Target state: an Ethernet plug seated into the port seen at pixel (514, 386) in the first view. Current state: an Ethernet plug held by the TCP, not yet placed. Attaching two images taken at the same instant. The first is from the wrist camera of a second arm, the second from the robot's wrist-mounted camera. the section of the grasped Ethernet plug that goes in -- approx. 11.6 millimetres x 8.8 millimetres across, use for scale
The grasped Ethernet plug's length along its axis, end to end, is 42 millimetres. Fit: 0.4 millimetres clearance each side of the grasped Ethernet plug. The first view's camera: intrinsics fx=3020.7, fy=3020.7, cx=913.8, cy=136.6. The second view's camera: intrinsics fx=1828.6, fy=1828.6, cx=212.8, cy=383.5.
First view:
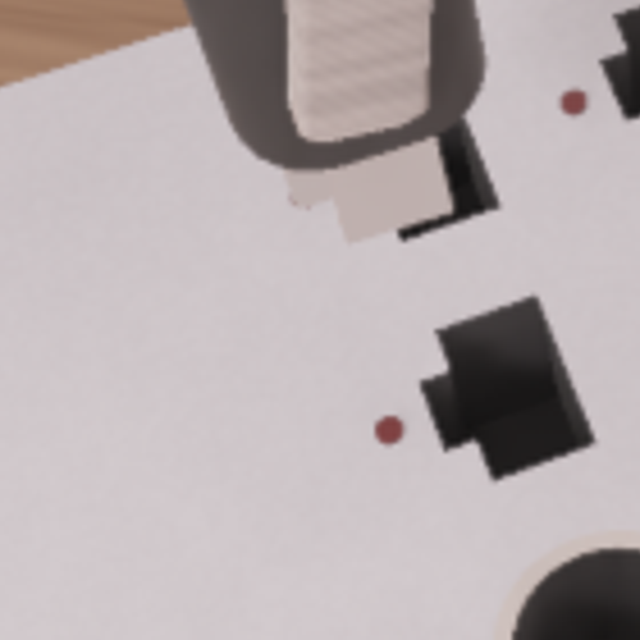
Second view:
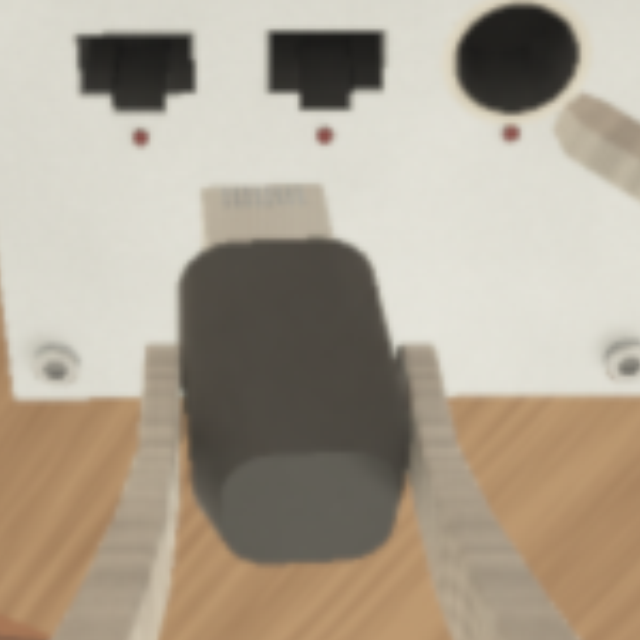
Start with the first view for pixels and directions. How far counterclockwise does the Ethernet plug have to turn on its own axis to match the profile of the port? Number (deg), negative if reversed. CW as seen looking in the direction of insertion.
2

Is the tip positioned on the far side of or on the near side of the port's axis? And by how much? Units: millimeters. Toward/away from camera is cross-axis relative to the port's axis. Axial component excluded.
far side, 6.3 mm

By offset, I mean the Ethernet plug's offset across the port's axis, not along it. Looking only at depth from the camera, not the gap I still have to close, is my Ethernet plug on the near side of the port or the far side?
It's on the far side.

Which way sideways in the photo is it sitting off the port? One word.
left
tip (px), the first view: (373, 149)
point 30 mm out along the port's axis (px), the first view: (456, 144)
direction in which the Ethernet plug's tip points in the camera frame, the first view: [-0.03, 0.46, 0.89]
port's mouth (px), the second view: (325, 61)
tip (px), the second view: (260, 212)
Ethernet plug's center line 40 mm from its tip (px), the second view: (305, 490)
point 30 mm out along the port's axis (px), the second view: (332, 219)
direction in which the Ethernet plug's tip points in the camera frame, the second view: [-0.07, -0.62, 0.78]
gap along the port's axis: 22.3 mm
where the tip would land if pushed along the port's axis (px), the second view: (261, 97)
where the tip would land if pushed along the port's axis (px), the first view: (424, 326)

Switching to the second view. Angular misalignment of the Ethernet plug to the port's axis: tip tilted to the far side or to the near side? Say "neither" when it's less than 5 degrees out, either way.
neither
